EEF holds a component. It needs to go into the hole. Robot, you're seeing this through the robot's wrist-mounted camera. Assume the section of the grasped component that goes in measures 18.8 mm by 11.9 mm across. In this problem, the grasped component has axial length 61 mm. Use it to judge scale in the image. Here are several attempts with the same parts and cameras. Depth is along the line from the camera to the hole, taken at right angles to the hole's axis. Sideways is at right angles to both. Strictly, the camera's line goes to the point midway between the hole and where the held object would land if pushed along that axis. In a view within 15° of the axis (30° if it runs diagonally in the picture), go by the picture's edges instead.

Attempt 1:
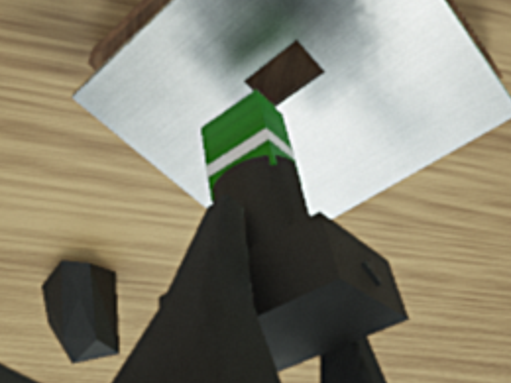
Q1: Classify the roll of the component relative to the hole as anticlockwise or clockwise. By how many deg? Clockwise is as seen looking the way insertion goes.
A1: 4.0 degrees clockwise
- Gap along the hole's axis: 19.3 mm

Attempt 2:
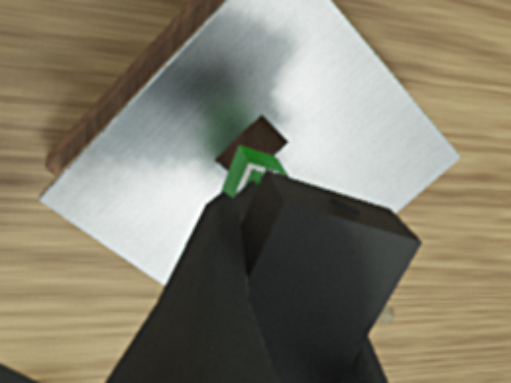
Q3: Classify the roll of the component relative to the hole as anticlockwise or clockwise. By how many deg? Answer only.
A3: 23.2 degrees anticlockwise
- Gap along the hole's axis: 11.0 mm

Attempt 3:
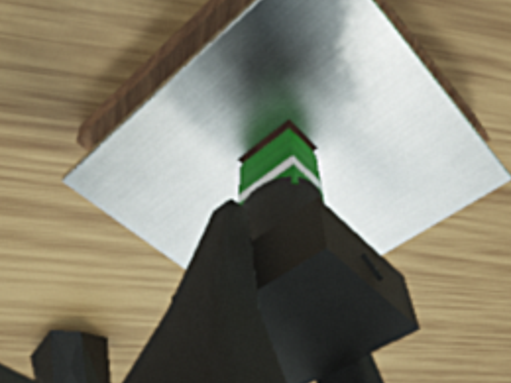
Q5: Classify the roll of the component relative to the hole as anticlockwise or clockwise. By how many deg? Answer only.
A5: 0.0 degrees
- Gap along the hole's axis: 2.8 mm

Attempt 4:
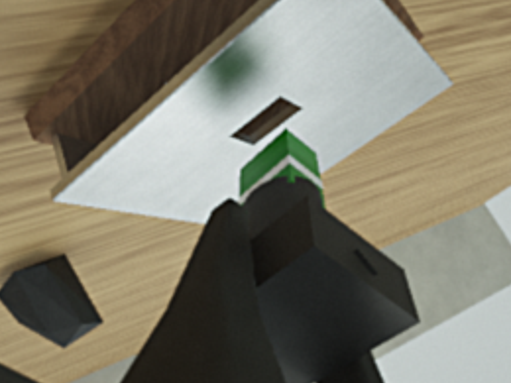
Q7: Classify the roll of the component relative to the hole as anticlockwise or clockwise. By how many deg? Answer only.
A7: 4.7 degrees anticlockwise
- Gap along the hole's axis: 13.0 mm

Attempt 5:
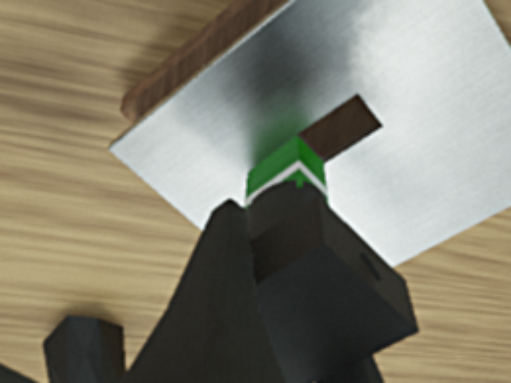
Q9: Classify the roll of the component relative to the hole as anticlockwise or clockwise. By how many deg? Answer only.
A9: 2.8 degrees anticlockwise
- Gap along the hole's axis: 0.4 mm
